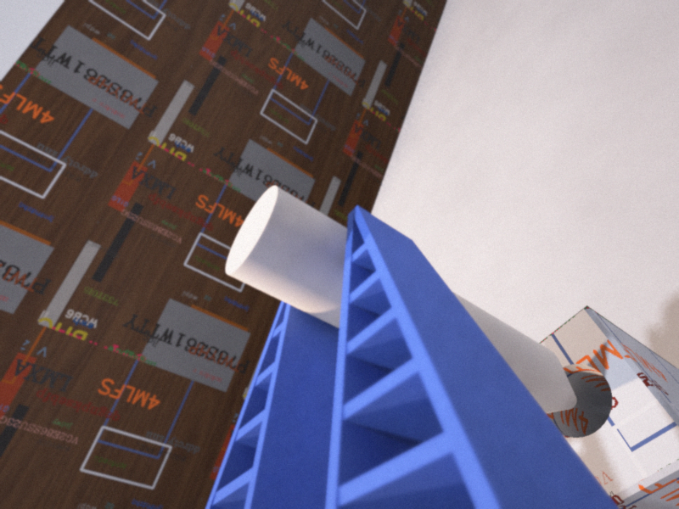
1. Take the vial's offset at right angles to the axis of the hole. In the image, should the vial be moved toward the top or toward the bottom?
Top

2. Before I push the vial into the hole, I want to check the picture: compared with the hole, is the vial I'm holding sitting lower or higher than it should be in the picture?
lower

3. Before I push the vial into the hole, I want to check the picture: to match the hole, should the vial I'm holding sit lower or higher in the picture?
higher

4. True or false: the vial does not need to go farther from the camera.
True

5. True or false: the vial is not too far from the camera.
False

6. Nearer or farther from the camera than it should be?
farther
